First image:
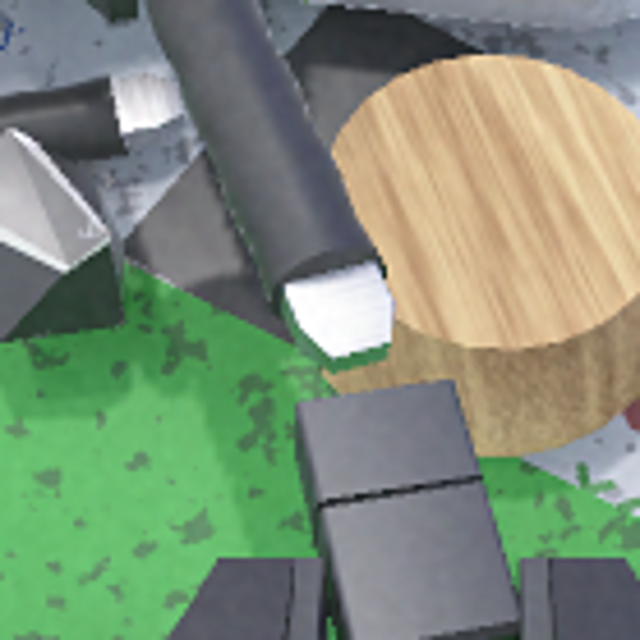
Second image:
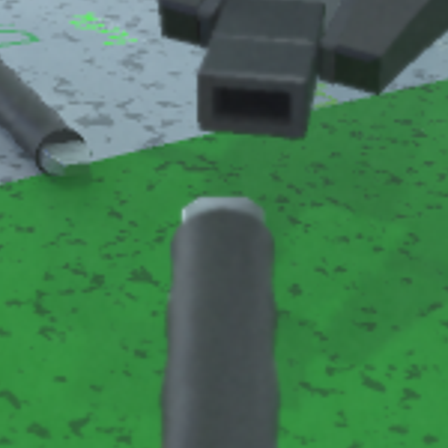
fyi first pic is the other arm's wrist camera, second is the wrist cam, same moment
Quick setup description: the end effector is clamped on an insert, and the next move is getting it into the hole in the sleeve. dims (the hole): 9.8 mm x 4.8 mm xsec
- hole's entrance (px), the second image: (251, 106)
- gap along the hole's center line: 11.4 mm
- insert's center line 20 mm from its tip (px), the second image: (221, 306)
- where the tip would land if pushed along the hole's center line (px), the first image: (387, 459)
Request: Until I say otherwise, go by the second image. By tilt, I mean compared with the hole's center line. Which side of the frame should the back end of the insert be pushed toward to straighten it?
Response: Left
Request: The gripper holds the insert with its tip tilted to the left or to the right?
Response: The tip is tilted to the left.
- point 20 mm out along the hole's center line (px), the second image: (227, 190)
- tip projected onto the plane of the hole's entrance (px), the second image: (237, 158)
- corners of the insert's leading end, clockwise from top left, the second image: (199, 196), (247, 197), (247, 216), (199, 216)
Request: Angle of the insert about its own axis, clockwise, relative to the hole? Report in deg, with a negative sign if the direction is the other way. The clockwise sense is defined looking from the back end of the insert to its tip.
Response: 0
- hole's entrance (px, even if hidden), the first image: (372, 415)
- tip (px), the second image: (223, 206)
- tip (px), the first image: (360, 358)
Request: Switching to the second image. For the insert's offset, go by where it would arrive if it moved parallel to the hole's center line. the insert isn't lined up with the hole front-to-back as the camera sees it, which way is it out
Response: back, away from the camera
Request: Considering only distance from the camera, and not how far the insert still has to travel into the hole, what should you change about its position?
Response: Move it closer to the camera
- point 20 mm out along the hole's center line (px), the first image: (326, 239)
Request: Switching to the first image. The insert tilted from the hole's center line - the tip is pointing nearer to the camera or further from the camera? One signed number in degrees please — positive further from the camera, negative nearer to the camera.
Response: +1
